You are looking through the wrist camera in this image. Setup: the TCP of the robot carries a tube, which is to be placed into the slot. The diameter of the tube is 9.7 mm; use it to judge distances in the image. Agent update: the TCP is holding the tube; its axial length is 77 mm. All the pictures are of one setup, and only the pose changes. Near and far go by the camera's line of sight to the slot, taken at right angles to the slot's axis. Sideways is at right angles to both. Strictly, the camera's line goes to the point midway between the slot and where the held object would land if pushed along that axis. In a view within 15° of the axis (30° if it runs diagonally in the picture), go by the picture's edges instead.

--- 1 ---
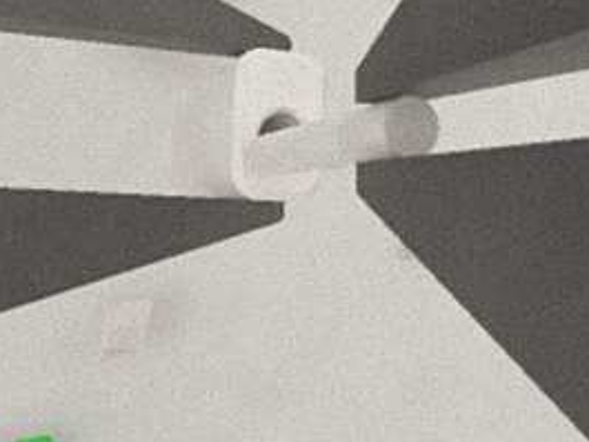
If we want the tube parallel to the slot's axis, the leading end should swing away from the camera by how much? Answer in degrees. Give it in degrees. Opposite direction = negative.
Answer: 0
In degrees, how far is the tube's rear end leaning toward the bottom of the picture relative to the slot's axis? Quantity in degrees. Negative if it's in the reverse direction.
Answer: 0
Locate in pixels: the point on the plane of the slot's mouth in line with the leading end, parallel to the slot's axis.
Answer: [261, 156]
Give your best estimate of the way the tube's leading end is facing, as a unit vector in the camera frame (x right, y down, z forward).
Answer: [-0.43, 0.02, 0.90]

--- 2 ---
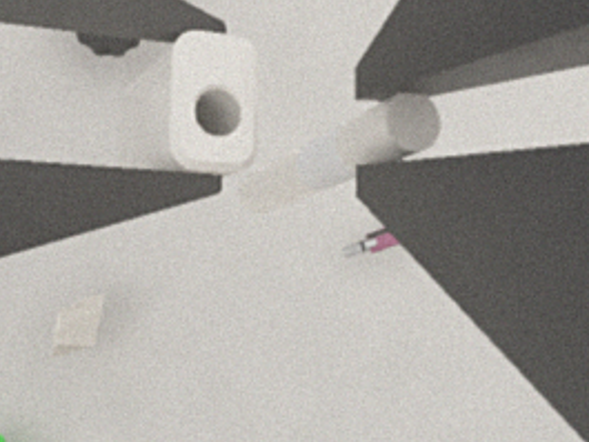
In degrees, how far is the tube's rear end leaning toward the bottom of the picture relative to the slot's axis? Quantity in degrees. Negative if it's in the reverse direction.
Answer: -4
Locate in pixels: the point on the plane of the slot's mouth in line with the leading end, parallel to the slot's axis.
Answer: [231, 200]
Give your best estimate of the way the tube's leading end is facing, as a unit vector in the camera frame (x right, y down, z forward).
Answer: [-0.45, 0.15, 0.88]

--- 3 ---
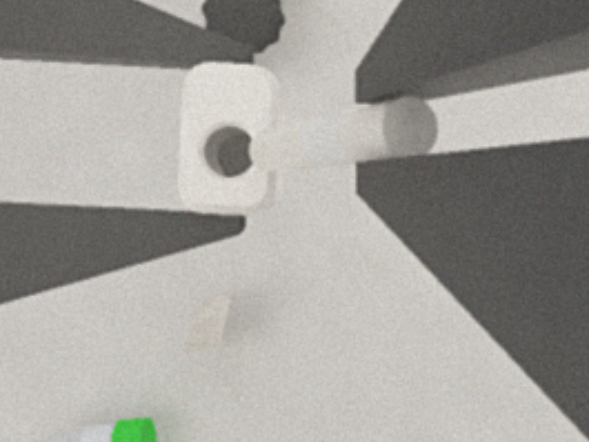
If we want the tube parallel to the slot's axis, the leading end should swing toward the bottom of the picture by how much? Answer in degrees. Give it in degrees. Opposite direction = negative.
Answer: 0
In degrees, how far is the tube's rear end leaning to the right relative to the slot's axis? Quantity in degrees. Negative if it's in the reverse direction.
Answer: 19
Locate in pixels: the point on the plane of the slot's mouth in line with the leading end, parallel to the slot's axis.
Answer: [268, 151]
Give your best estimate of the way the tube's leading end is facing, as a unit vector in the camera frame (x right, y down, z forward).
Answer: [-0.41, 0.00, 0.91]

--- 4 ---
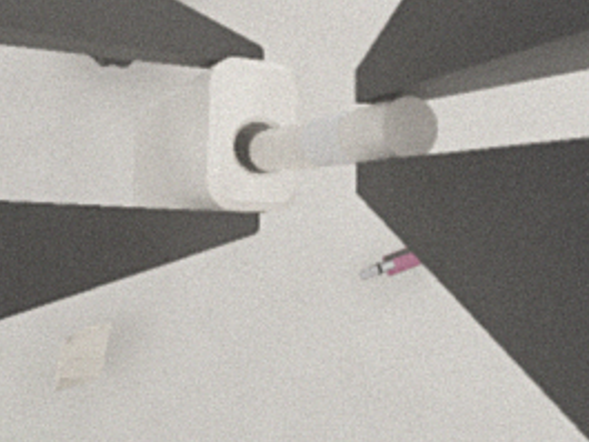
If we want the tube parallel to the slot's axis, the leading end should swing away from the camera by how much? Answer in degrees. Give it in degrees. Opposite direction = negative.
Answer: -6
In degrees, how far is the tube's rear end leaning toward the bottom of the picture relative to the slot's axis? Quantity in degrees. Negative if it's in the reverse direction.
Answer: 2
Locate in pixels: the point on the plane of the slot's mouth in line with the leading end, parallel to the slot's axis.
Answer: [267, 151]
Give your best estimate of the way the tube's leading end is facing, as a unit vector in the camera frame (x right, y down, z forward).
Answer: [-0.41, 0.00, 0.91]

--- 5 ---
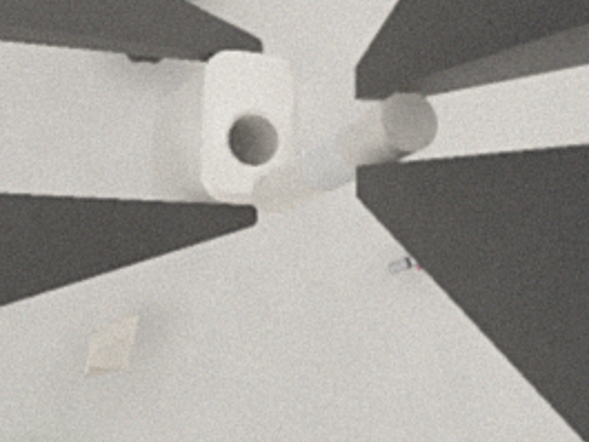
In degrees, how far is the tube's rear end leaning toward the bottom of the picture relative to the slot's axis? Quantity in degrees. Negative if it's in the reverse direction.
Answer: -5
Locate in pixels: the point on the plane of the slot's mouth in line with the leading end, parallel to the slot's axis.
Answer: [269, 196]
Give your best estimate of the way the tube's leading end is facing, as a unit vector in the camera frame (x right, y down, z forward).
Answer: [-0.40, 0.15, 0.90]

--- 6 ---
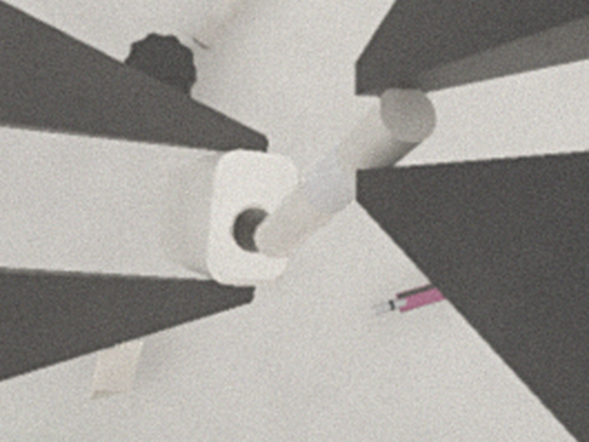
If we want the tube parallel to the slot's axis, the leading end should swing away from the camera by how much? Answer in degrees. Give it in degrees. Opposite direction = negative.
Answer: -3
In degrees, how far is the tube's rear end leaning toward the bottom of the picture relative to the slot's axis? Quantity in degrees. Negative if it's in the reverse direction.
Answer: -17
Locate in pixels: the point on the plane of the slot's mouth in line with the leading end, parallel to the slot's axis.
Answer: [240, 234]
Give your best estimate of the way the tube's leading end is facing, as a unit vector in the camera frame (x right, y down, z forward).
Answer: [-0.38, 0.30, 0.87]

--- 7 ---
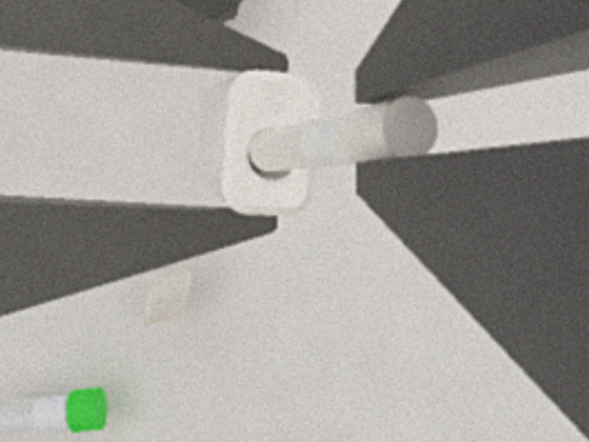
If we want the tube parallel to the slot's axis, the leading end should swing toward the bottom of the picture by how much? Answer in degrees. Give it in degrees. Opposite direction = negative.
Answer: -5
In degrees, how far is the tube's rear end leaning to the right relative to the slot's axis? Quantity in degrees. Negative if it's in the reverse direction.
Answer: 7
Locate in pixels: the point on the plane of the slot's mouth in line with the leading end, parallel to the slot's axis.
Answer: [260, 149]
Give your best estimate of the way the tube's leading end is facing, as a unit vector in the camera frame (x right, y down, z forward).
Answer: [-0.41, 0.00, 0.91]

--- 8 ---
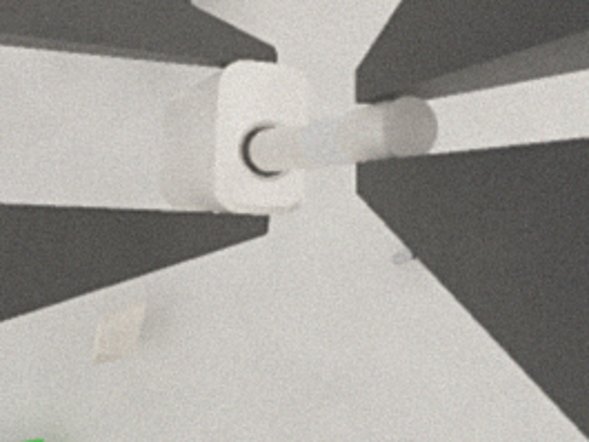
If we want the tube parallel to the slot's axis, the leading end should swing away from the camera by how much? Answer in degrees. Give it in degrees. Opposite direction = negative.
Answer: 0
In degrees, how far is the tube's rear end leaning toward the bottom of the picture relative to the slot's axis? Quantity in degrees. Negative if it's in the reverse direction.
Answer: 0
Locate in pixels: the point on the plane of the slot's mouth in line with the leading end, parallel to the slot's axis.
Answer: [268, 150]
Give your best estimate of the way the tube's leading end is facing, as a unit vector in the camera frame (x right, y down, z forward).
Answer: [-0.41, 0.00, 0.91]
